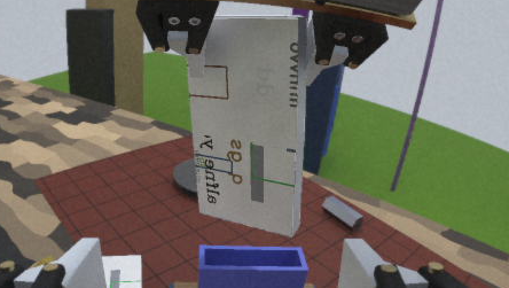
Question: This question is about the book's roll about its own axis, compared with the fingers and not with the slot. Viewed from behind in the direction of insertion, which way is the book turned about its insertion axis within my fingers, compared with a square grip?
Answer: Clockwise
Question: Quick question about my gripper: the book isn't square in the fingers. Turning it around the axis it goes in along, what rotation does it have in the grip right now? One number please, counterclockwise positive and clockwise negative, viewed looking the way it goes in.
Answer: -31.9°
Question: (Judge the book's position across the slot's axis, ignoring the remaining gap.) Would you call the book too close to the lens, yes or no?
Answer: Yes
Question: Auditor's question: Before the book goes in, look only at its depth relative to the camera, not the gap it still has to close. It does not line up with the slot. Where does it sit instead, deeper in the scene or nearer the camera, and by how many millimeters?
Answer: Nearer the camera, 3.9 mm
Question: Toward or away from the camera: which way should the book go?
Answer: Away from the camera
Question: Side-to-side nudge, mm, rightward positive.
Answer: 6.4 mm
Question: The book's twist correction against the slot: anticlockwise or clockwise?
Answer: The twist correction is anticlockwise.
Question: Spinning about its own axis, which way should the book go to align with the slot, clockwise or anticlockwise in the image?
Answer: It should go anticlockwise.
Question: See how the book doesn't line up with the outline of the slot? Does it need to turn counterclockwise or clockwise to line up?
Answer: counterclockwise
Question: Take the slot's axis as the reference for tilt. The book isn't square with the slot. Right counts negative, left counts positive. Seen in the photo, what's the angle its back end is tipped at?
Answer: 7.0°
